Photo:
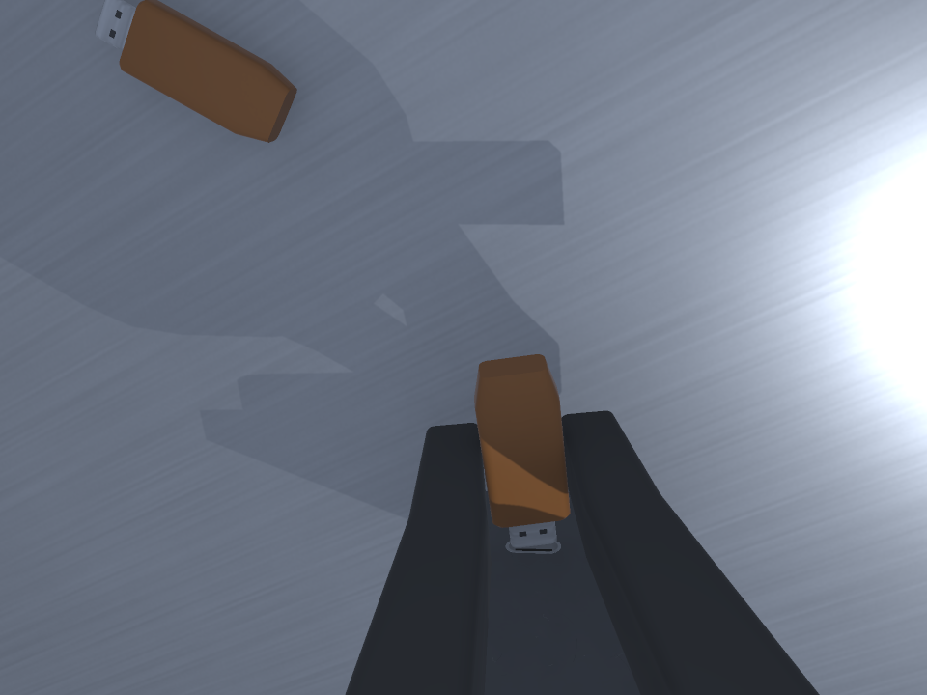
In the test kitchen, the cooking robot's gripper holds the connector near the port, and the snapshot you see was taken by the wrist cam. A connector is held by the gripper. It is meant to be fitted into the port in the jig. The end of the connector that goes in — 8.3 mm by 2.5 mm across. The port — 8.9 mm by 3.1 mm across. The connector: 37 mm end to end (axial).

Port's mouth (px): (533, 546)
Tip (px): (534, 542)
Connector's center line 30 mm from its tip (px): (516, 402)
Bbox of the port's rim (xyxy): [508, 541, 557, 551]
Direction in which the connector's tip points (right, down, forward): [0.13, 0.87, 0.47]
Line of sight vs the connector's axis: 48°
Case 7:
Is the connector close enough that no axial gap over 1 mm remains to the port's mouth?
Yes
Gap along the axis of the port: 0.4 mm
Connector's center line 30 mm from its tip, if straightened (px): (523, 390)
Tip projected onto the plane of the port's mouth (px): (534, 544)
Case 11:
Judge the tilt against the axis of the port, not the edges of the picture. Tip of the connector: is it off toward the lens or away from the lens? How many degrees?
Away from the lens, 8°
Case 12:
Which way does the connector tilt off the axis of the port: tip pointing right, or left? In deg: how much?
Right, 2°
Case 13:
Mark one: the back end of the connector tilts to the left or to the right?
left
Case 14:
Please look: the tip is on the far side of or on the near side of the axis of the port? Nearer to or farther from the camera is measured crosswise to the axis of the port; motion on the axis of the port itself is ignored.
Far side
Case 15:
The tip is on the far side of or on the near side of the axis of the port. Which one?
Far side
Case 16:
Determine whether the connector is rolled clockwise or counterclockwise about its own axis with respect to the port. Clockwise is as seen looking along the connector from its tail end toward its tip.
Counterclockwise
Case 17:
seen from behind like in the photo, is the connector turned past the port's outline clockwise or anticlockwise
anticlockwise
